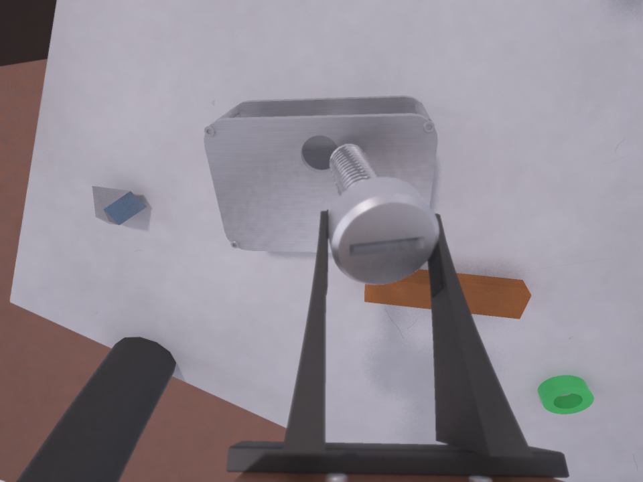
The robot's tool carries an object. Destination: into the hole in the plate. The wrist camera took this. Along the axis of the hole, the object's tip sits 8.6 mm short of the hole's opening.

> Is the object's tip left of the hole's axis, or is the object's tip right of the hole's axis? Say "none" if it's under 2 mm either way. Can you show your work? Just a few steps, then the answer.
Tip at (347, 161), hole at (320, 154)
Gap along the axis ≈ 8.6 mm
Pushed straight in, it lands at (348, 155)
Its miss has a component of 27.5 px right
Scale that way ≈ 1.82 px/mm
Offset = 27.5 / 1.82 = 15.1 mm
=> Right

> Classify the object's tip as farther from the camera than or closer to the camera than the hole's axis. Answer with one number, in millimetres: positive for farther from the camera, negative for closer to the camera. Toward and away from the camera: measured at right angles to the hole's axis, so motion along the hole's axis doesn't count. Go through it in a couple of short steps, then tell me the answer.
Tip at (347, 161), hole at (320, 154)
Gap along the axis ≈ 8.6 mm
Pushed straight in, it lands at (348, 155)
Its miss has a component of 5.8 px closer to the camera
Scale that way ≈ 1.76 px/mm
Offset = 5.8 / 1.76 = 3.3 mm
=> -3.3
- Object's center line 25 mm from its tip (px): (356, 181)
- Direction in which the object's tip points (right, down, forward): [-0.11, -0.56, 0.82]
